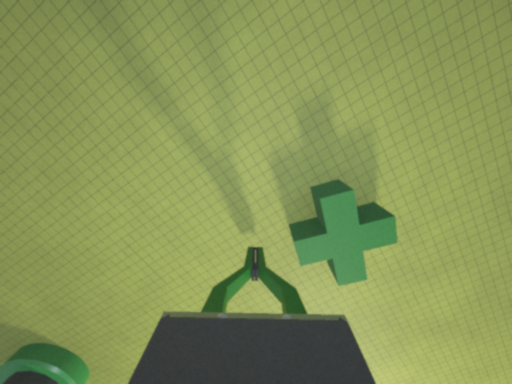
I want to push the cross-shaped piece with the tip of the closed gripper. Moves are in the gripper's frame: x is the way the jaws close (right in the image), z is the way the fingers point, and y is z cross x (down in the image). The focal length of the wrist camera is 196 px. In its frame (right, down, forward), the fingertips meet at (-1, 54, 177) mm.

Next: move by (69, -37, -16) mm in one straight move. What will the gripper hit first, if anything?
The cross-shaped piece

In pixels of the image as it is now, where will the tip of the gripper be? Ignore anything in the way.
(345, 225)

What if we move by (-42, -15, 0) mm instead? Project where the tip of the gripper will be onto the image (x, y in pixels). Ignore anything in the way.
(207, 236)

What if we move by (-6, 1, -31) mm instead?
(247, 278)

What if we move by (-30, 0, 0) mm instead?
(221, 251)
